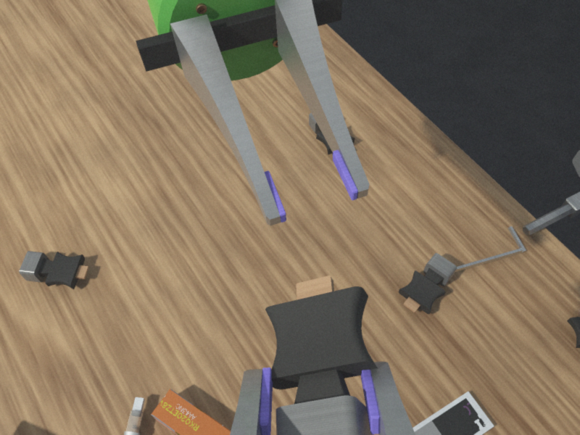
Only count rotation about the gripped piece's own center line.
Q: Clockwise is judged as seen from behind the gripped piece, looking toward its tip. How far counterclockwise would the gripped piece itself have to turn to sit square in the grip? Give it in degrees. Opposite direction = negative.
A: -19.2

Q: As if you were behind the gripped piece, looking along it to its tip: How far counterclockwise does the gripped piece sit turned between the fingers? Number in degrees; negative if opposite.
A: 19.2

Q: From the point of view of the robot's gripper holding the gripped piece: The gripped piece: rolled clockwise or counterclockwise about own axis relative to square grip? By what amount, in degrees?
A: counterclockwise, 19.2 degrees

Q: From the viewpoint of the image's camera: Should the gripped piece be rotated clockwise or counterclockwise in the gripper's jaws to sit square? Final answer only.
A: clockwise

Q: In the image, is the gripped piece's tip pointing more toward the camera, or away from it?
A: away
